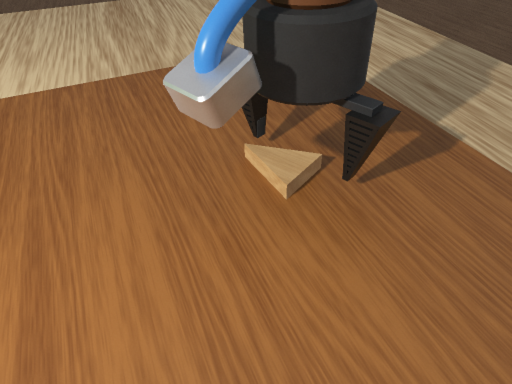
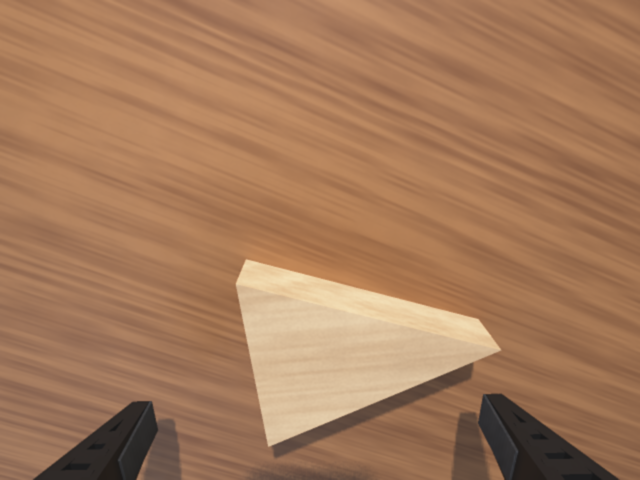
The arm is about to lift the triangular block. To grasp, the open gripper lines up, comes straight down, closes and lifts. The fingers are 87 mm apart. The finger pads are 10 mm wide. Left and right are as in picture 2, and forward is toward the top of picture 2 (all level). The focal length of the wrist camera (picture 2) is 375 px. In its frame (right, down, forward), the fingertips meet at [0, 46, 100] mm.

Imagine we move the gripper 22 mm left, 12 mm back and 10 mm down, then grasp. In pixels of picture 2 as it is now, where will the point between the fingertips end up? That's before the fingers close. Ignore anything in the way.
[244, 419]

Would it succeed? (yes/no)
no

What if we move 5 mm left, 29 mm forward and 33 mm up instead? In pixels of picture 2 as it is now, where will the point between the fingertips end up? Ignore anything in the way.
[289, 436]
